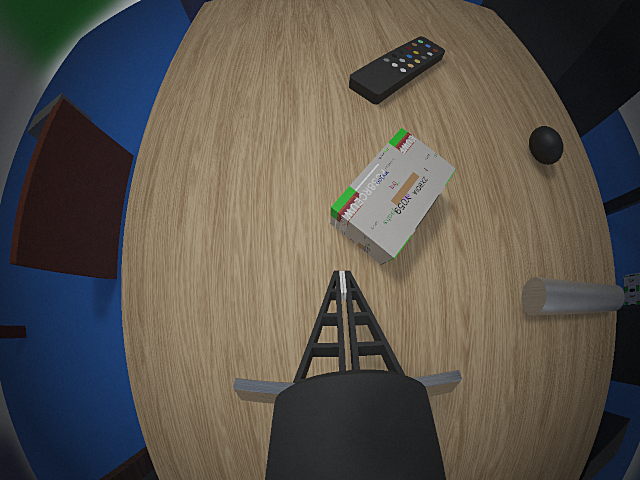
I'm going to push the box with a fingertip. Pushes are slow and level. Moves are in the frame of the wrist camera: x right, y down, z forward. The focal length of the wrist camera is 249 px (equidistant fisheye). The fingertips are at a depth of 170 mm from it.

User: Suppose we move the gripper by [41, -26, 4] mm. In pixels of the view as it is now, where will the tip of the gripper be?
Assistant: [396, 237]

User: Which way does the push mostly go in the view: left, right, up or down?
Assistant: right

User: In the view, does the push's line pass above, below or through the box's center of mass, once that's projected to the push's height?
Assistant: Below it

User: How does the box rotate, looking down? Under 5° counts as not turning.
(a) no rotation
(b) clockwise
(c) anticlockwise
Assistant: c
